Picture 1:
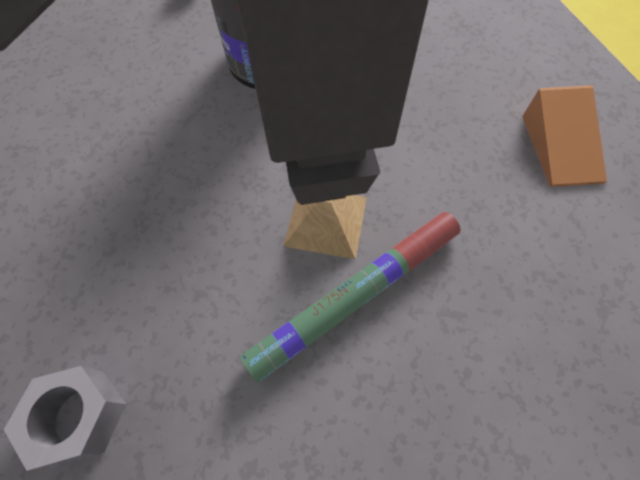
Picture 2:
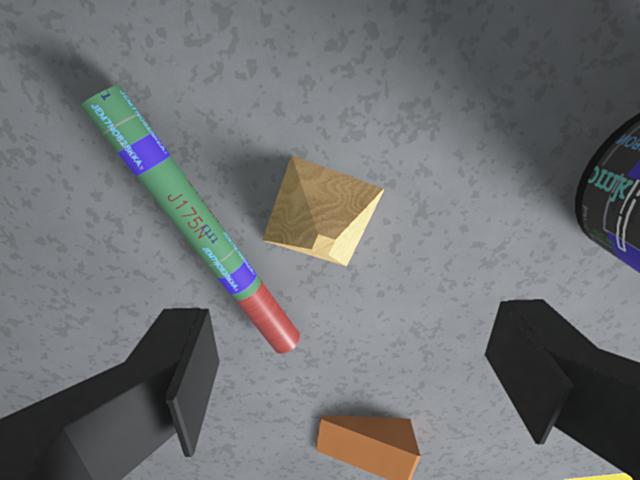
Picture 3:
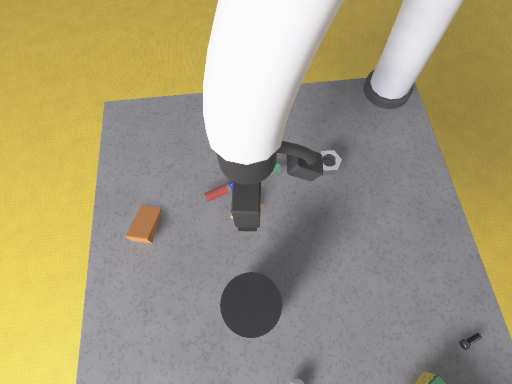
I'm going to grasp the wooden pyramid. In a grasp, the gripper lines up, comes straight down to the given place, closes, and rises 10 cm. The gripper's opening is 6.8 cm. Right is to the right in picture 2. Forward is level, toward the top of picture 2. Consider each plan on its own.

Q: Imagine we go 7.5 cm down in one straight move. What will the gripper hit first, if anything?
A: Nothing

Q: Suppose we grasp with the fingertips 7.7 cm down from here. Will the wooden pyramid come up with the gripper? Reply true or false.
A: false
